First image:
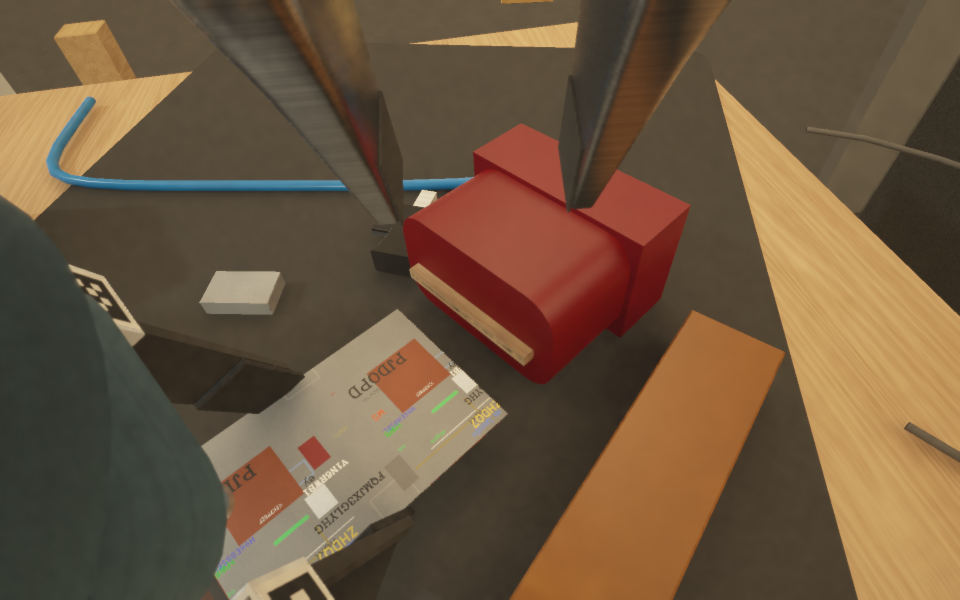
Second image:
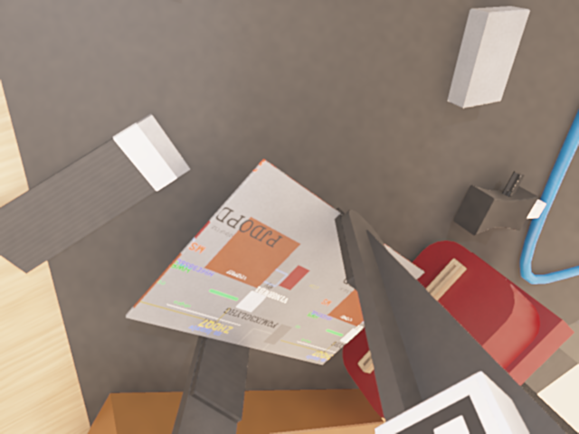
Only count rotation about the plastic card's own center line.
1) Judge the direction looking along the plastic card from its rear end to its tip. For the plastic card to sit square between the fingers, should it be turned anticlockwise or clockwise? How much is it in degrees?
9 deg clockwise
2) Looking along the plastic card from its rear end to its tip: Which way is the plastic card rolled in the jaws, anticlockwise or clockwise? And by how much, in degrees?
9 deg anticlockwise
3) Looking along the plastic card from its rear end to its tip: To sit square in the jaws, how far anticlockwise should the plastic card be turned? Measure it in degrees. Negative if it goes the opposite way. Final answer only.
-9
